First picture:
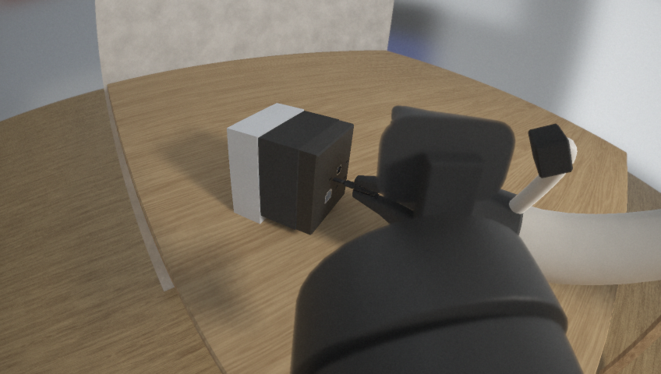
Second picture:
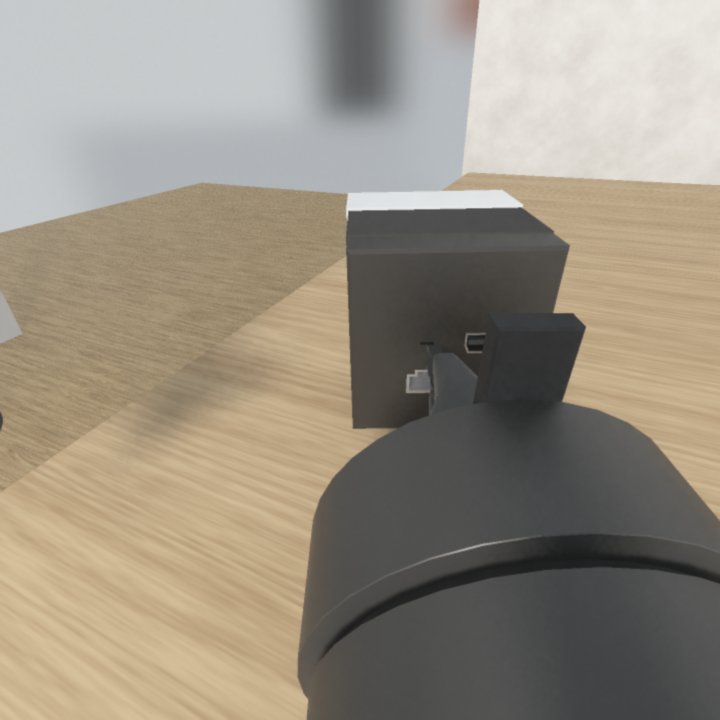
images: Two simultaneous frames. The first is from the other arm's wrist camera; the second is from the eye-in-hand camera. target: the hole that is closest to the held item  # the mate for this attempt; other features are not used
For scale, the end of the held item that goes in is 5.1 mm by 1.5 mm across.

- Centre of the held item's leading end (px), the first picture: [333, 178]
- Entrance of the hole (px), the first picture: [330, 179]
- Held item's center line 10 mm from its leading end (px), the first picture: [343, 182]
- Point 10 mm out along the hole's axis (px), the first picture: [340, 182]
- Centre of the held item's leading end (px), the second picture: [433, 346]
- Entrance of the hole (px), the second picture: [426, 343]
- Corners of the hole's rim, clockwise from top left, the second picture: [420, 342], [433, 342], [433, 345], [419, 345]
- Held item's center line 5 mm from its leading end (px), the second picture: [435, 353]
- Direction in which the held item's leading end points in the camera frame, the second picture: [0.00, -0.54, 0.84]
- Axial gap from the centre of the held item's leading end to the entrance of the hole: 2.4 mm
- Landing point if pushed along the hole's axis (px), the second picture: [433, 343]
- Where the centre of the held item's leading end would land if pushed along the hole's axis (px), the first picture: [331, 178]

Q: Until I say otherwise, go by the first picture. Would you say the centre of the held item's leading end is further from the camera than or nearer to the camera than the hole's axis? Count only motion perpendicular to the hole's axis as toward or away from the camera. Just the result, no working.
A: Further

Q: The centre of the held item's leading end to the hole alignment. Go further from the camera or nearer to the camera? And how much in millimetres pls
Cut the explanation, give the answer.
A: 2.0 mm nearer

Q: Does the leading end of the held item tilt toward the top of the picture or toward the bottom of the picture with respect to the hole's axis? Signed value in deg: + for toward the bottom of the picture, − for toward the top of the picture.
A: 0
